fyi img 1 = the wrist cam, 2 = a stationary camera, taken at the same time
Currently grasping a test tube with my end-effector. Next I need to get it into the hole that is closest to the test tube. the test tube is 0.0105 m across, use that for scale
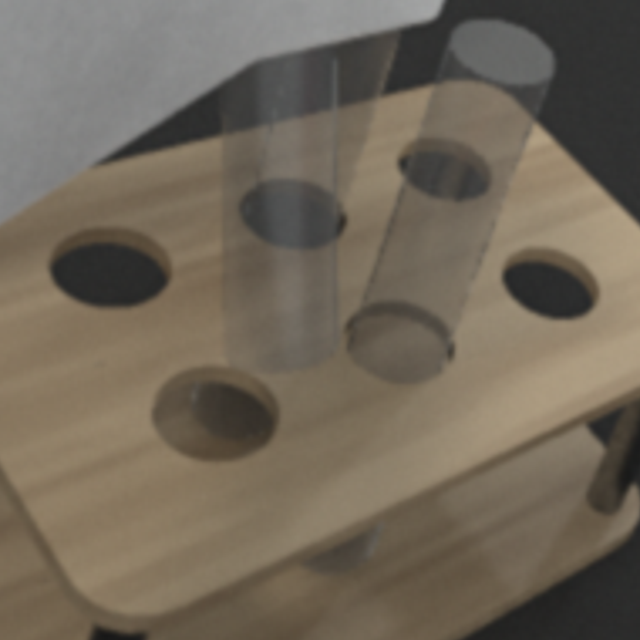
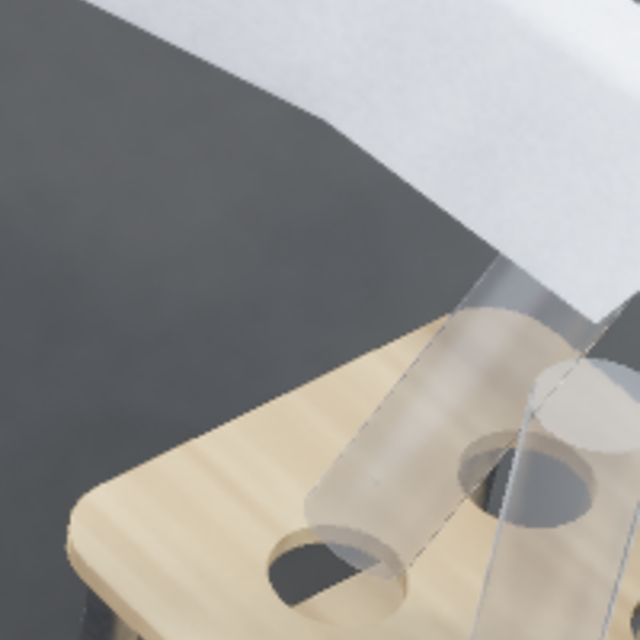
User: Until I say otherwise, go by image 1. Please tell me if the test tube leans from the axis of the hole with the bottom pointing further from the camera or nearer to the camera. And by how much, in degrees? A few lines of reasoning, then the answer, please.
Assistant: If it were straight, the test tube would be seen about 45° from end-on
It's seen about 74° from end-on
Its back end leans 74 - 45 = 29° further from the camera, so its bottom points nearer to the camera
=> nearer, 29°

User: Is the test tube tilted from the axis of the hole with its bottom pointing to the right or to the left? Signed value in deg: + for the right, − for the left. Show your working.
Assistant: Bottom at (281, 358)
20 mm back along its center line: (279, 150)
If it were straight, that would be at (331, 199)
The difference has a component of 64.6 px to the left
At about 11.03 px/mm, that's 64.6 / 11.03 = 5.9 mm
Its back end leans asin(5.9 / 20) = 17° that way, so its bottom points to the right
=> 17

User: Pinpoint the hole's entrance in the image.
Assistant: (216, 412)

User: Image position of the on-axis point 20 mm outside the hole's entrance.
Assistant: (261, 260)

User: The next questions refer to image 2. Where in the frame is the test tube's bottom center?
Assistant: (350, 540)

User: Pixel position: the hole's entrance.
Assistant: (337, 575)

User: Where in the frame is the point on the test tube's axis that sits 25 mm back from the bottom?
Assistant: (530, 319)

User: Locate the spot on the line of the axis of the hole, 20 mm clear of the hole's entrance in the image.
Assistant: (373, 412)

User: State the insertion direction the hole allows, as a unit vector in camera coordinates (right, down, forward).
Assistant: [0.02, 0.71, 0.70]

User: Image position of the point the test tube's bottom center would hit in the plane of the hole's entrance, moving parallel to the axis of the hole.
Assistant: (334, 611)

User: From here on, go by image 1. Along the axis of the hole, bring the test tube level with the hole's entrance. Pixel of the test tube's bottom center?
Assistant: (261, 422)

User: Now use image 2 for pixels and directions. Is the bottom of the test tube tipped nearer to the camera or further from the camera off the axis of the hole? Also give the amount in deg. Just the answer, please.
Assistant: nearer, 22°
